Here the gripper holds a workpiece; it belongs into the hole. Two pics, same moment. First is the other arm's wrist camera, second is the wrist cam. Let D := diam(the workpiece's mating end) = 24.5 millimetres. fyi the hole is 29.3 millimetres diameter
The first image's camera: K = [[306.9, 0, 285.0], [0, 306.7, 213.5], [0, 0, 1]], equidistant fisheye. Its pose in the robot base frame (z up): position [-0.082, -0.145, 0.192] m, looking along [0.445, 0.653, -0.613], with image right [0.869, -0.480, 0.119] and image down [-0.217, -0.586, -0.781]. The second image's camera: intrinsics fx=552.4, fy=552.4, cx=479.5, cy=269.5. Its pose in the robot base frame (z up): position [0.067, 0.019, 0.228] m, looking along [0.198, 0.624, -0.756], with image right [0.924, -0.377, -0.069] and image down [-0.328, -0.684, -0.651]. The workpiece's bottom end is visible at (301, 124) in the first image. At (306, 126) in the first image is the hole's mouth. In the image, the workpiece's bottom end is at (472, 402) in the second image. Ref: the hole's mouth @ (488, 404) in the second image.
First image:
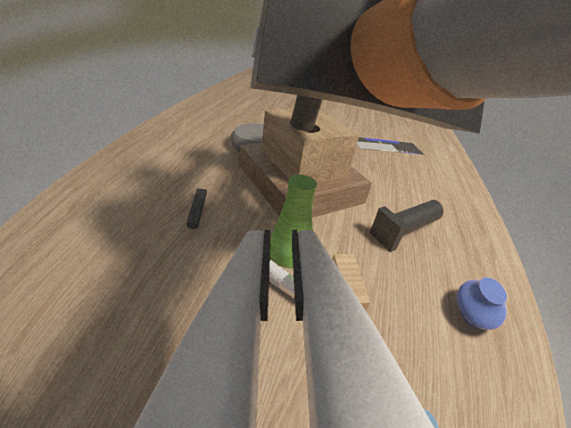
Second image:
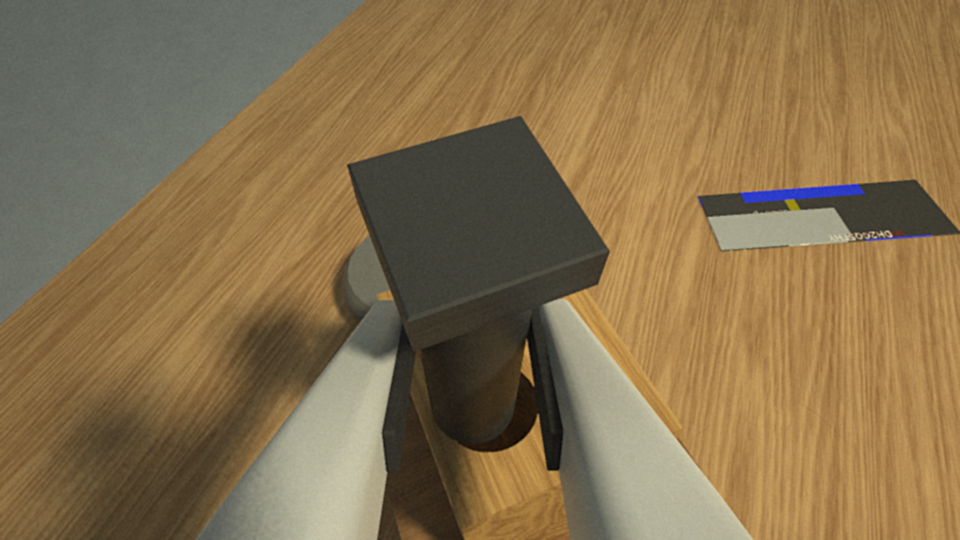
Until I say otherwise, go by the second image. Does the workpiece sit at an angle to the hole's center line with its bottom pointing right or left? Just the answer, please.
Left

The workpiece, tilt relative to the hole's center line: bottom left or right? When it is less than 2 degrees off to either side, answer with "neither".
Left
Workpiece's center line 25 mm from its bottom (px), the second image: (472, 368)
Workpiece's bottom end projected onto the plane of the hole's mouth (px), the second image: (473, 405)

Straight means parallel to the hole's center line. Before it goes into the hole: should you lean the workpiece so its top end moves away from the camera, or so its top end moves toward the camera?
away

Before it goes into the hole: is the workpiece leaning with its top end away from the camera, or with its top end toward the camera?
toward
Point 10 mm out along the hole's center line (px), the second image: (486, 388)

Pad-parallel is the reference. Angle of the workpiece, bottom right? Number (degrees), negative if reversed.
0
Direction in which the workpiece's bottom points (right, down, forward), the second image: [-0.01, 0.55, 0.84]
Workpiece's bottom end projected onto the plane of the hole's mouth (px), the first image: (301, 126)
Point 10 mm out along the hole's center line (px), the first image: (307, 117)
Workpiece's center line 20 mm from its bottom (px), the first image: (306, 107)

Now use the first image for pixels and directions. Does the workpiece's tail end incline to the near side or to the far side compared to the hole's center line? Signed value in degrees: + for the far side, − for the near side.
-7

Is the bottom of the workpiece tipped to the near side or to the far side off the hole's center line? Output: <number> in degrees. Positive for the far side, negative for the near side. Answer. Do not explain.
7
